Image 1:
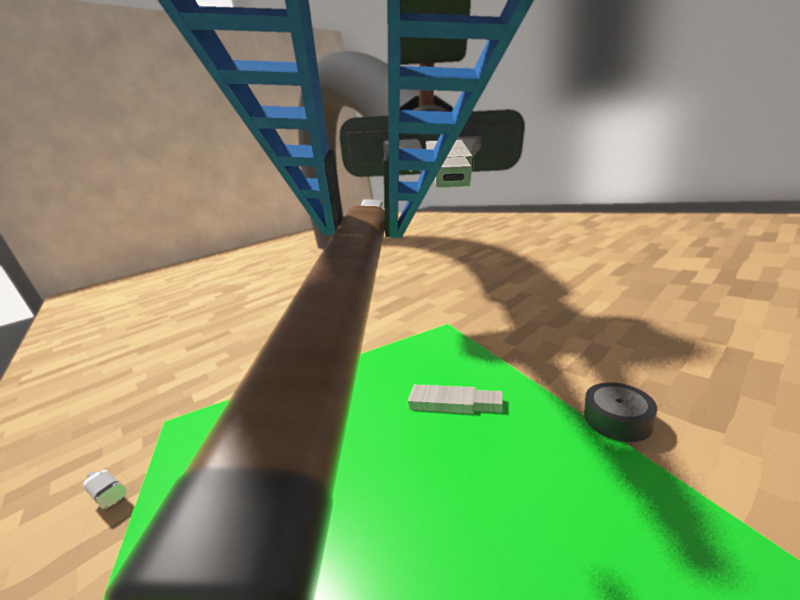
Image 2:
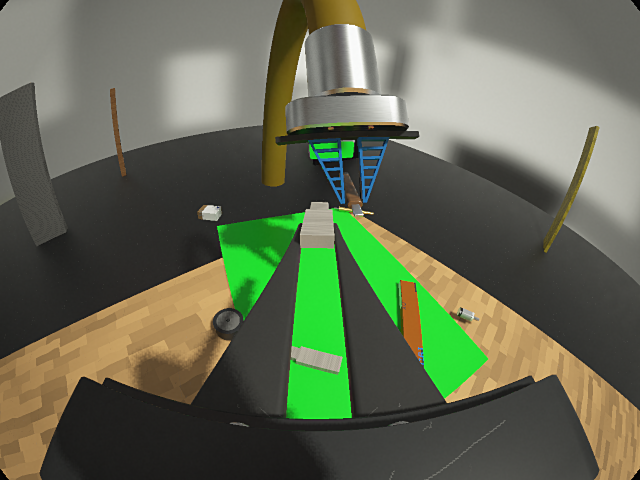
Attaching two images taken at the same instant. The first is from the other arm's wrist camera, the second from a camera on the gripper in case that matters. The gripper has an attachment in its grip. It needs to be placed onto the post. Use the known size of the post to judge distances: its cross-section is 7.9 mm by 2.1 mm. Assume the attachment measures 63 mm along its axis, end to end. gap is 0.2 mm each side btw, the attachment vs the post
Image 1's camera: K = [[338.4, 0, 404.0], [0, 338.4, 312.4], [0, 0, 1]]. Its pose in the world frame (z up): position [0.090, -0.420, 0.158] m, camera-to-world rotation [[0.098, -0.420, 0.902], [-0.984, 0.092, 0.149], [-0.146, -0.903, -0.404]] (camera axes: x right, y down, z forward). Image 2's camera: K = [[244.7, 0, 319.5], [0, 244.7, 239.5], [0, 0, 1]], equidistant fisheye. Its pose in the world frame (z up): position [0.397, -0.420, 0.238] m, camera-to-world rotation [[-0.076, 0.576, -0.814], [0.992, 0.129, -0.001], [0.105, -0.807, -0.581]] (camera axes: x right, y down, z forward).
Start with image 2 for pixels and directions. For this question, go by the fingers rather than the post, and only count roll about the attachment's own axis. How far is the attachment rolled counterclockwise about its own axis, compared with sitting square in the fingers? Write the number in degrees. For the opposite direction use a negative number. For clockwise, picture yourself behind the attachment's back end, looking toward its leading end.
0
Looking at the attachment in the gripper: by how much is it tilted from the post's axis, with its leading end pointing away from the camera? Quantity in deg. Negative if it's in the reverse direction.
5
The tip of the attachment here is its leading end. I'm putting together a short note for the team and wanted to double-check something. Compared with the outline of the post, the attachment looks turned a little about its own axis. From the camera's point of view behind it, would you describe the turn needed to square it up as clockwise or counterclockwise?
Counterclockwise
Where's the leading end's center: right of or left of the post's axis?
left
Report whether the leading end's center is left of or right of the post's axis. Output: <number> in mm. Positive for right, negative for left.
-29
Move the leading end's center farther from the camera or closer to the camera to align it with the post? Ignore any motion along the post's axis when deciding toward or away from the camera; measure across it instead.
farther
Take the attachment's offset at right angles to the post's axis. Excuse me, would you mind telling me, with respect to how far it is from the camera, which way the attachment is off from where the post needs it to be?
Too near the camera
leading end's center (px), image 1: (453,177)
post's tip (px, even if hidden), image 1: (373,202)
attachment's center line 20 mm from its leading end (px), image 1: (449,165)
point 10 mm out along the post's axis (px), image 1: (375,196)
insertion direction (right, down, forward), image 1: [-0.01, 0.51, -0.86]
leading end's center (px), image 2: (319,206)
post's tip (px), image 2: (359,215)
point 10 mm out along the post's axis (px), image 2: (360,220)
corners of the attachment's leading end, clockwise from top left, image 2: (311,202), (328,202), (328,211), (311,211)
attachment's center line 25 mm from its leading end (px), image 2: (318,217)
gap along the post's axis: 1 mm
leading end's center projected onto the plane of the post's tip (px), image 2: (319,206)
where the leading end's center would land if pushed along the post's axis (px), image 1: (453,177)
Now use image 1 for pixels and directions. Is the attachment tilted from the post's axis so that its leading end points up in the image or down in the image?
down
